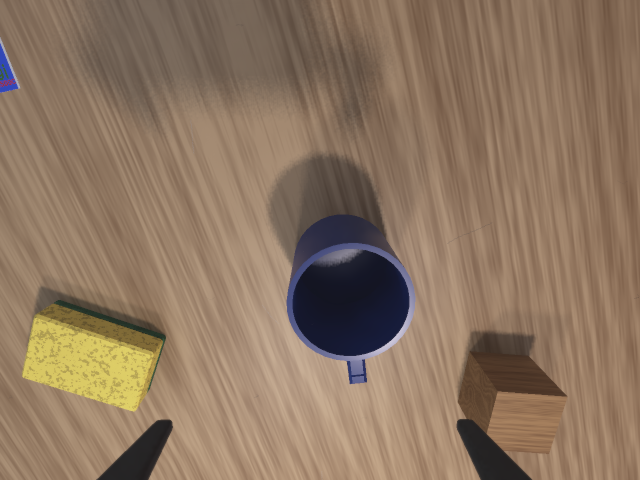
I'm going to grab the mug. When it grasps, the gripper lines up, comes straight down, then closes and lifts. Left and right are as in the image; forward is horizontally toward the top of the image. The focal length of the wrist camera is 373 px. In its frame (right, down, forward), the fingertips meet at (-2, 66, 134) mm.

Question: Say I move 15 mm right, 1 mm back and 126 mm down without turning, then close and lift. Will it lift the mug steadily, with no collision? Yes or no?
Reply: Yes

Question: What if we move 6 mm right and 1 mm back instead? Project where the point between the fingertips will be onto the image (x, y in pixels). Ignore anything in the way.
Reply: (332, 425)
